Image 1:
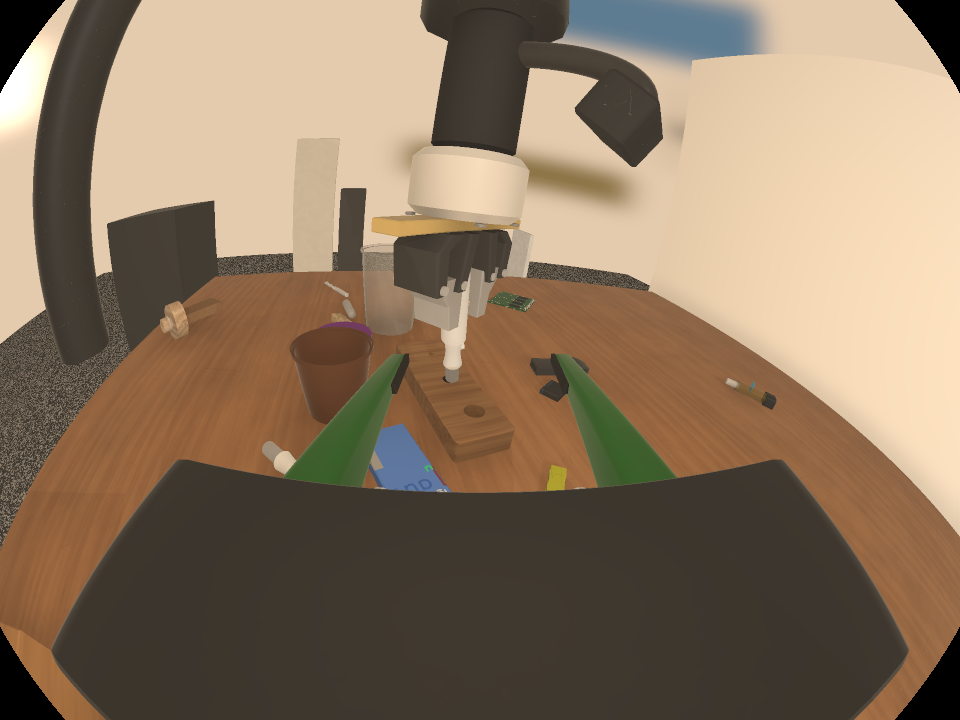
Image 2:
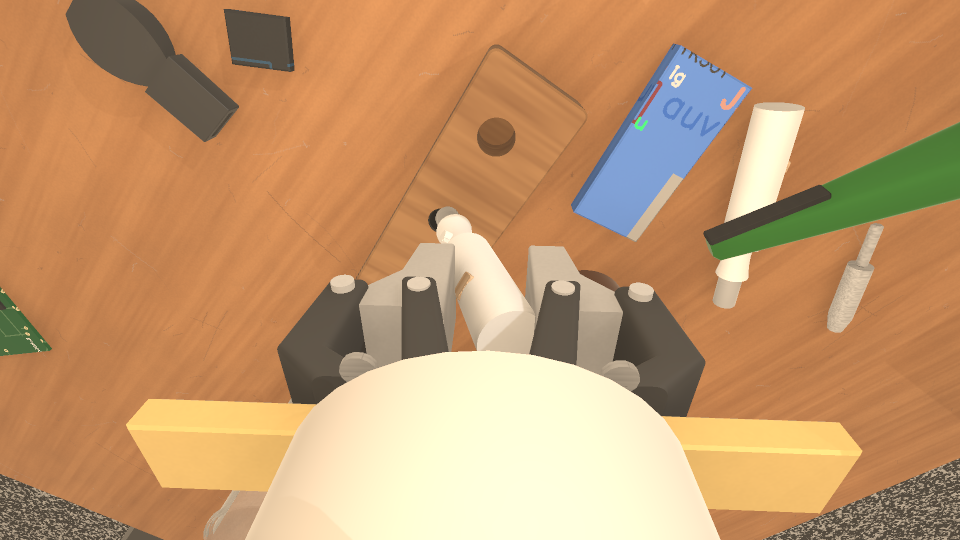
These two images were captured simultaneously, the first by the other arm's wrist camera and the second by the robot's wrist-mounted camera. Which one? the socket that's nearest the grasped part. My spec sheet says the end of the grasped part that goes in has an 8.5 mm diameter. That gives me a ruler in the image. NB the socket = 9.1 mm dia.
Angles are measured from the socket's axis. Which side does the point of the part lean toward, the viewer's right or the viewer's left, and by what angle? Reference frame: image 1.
The viewer's right, 3°
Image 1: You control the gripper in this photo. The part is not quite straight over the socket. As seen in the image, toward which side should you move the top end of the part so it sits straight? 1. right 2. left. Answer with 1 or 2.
1
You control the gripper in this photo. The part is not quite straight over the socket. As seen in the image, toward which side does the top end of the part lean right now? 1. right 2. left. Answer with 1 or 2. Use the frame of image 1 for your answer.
2
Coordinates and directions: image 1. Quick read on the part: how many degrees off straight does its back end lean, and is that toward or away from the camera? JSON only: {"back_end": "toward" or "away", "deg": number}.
{"back_end": "toward", "deg": 16}
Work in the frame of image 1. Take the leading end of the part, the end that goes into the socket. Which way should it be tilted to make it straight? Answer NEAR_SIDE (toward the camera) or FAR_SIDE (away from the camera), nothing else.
NEAR_SIDE
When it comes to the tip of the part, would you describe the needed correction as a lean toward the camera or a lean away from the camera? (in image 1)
Toward
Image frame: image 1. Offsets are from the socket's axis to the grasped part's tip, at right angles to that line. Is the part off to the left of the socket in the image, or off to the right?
It's off to the right.
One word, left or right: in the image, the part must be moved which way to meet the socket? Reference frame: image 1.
left
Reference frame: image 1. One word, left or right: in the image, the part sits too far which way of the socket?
right
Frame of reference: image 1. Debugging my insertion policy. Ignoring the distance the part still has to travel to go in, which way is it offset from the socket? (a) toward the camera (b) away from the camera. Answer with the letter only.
a
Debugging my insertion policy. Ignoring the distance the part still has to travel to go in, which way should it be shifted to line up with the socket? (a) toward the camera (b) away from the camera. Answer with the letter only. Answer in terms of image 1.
b
